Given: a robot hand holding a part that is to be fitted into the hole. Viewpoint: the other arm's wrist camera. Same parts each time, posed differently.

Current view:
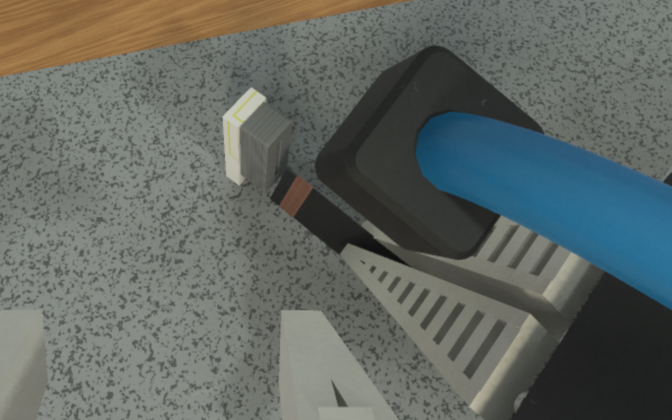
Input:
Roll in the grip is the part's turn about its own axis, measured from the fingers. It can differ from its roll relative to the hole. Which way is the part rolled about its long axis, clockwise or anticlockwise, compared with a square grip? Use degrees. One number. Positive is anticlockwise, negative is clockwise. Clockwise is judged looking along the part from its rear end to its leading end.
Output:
-19

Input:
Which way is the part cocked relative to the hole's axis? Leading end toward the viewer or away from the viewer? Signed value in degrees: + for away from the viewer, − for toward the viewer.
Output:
-8

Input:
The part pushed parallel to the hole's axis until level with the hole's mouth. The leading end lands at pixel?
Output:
x=267, y=175

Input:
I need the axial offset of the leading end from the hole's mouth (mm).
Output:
4.5 mm

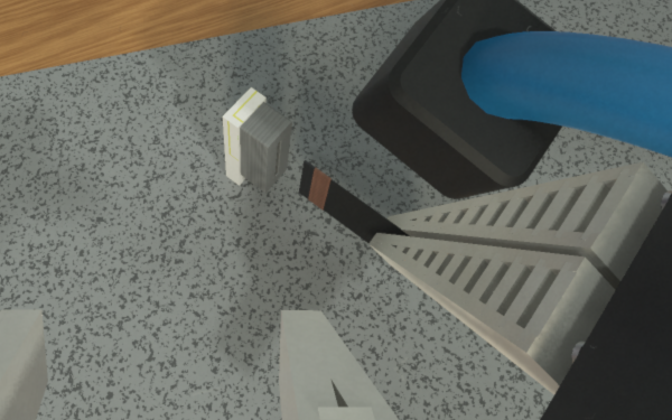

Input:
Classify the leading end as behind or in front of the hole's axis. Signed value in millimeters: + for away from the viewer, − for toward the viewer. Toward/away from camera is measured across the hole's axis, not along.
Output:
0.0

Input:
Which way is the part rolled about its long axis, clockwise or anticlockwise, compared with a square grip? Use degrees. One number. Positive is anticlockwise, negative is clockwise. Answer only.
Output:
-8

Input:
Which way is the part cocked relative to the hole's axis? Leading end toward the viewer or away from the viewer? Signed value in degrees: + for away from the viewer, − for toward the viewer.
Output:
0

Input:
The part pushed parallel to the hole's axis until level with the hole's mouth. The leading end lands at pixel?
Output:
x=277, y=159

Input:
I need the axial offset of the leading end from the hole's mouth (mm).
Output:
9.7 mm

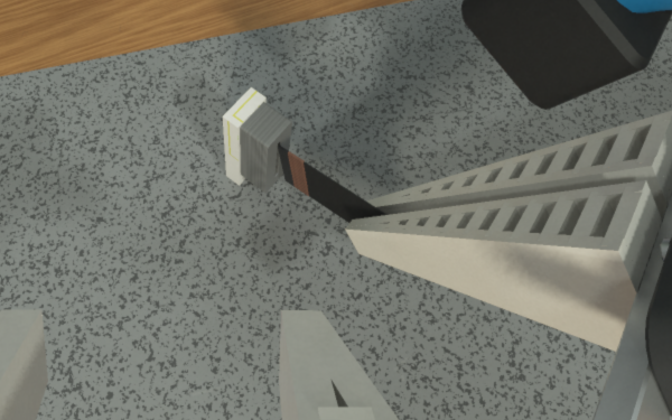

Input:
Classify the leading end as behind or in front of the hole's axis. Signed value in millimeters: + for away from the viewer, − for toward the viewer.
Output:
+0.1

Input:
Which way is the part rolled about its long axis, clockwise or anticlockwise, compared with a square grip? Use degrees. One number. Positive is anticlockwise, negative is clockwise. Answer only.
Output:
+17

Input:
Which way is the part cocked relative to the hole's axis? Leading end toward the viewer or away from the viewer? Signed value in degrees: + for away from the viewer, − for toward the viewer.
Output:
+8

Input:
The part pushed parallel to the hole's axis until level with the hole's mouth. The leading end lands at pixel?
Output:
x=277, y=160

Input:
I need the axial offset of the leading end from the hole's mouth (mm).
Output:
1.9 mm

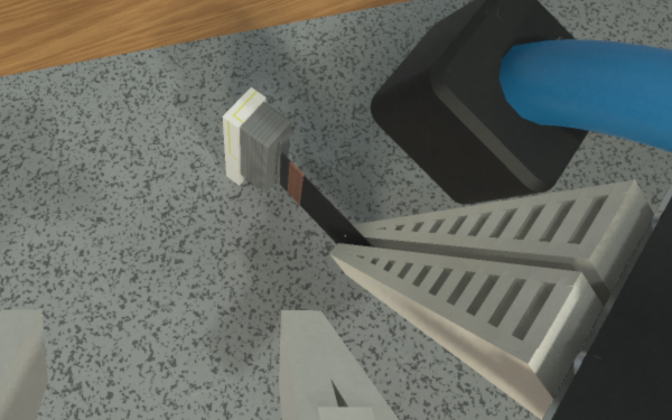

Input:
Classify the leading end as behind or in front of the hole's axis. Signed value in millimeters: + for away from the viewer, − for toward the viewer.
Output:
-0.9

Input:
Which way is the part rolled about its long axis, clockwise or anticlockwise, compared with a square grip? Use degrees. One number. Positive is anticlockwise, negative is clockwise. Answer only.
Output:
+2

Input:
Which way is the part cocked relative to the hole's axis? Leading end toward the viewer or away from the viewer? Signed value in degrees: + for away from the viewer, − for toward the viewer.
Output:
+4

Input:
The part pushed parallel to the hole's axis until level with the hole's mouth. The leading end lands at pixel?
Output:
x=274, y=163

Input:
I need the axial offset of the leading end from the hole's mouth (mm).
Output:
2.9 mm

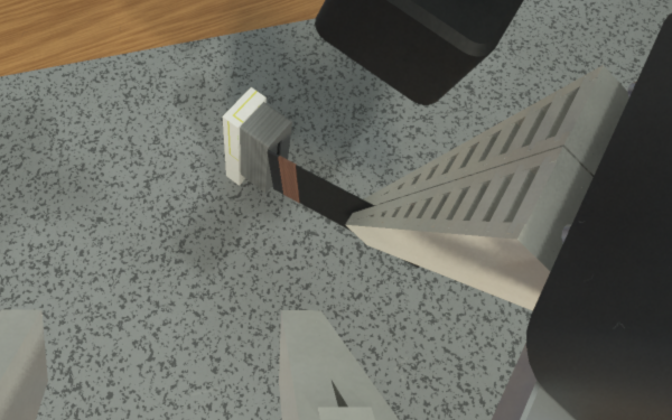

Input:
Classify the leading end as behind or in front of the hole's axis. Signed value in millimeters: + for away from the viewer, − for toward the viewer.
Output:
-6.7

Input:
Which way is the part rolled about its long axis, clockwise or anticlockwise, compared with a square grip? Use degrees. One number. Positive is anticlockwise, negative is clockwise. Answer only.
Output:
0

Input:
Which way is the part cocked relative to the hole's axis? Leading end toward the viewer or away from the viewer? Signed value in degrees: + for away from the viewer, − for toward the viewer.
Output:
+6

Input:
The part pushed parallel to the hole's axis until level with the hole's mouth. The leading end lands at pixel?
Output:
x=266, y=166

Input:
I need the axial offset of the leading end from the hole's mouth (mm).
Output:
1.9 mm

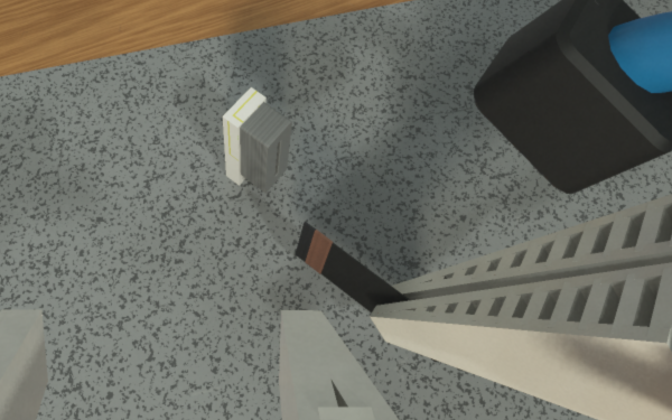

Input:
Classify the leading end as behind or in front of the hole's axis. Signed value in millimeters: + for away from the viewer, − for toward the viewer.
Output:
-4.8

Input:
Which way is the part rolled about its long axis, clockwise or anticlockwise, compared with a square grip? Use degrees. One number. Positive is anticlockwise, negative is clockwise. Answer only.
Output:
+12

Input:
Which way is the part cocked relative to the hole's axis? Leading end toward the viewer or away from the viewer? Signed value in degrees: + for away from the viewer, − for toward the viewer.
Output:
+1

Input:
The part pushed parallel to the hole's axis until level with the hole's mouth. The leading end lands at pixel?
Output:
x=245, y=197

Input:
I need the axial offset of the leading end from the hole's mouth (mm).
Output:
21.4 mm

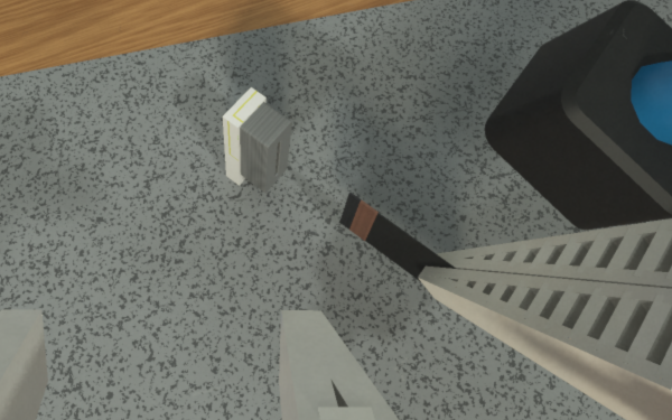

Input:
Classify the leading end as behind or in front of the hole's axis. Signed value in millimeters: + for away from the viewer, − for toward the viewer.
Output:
0.0

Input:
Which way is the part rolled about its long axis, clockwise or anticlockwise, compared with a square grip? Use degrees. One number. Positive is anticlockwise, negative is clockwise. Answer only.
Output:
0

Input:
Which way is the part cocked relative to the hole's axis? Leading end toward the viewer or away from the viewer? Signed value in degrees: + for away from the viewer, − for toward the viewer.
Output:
0

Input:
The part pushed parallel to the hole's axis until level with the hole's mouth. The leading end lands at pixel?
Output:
x=278, y=159

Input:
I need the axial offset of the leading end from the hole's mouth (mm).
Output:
26.3 mm

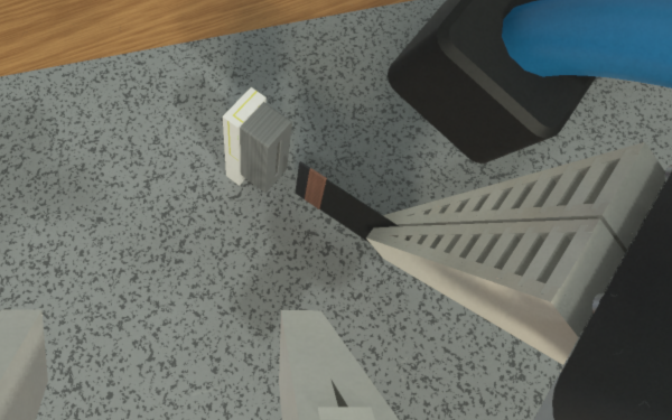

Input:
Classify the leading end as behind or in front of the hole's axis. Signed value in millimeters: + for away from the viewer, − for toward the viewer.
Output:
+5.2

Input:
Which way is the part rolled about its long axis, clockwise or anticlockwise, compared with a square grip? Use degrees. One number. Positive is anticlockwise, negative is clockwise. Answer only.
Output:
0

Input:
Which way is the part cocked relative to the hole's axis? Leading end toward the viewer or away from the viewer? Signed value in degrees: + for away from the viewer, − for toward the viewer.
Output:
-1

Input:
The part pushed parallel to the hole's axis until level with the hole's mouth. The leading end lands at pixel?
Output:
x=279, y=164

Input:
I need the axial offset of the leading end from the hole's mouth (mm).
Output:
7.7 mm
